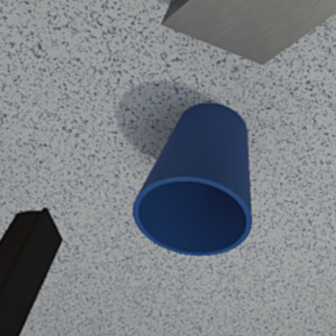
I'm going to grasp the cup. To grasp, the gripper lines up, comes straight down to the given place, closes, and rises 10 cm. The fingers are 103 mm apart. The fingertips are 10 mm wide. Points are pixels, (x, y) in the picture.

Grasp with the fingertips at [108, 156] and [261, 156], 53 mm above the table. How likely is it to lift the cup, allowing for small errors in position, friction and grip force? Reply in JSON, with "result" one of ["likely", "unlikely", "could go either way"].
{"result": "could go either way"}
